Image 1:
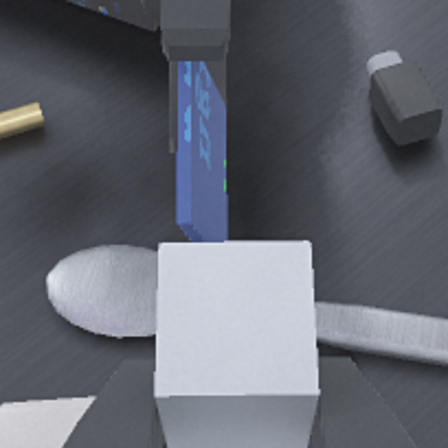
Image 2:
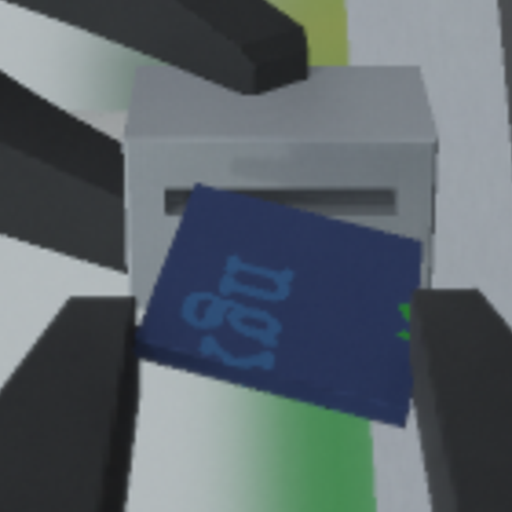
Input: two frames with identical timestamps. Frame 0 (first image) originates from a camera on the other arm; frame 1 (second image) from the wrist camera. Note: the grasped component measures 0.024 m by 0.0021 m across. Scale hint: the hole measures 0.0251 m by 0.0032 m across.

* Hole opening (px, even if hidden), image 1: (216, 291)
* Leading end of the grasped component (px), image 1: (204, 249)
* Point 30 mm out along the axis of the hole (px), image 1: (215, 127)
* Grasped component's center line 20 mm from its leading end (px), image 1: (203, 136)
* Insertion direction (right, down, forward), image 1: [0.01, 0.89, -0.46]
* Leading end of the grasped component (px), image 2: (306, 219)
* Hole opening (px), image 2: (281, 202)
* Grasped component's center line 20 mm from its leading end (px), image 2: (285, 314)
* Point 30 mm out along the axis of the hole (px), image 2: (287, 344)
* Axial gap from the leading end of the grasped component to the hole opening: 0.8 cm
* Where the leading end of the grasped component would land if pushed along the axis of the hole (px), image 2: (304, 185)
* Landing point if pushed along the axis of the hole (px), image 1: (203, 297)
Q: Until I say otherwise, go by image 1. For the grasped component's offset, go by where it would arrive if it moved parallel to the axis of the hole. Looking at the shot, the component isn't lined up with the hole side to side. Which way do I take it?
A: Right
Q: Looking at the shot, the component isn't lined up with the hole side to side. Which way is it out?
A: Left
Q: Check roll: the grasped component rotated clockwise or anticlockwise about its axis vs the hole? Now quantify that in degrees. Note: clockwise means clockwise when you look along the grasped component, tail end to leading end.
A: 12.5 degrees clockwise
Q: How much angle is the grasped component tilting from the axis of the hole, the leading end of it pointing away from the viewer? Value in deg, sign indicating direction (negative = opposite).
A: 7.4
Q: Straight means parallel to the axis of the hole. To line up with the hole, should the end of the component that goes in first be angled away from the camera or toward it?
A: toward
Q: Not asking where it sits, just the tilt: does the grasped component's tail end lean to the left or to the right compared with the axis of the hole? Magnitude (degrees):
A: 0.3 degrees left
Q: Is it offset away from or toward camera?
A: Away
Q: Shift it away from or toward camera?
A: Toward
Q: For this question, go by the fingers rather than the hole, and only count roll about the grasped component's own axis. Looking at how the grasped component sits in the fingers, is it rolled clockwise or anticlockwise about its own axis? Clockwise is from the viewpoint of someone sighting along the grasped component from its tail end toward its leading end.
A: Clockwise
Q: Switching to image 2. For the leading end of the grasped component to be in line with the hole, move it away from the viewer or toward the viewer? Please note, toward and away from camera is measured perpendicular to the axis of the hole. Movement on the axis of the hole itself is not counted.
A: Away
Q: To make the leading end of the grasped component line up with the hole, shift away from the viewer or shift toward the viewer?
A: Away
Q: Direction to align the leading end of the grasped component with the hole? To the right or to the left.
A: Left
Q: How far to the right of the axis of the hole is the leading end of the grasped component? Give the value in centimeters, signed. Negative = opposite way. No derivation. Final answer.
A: 0.3
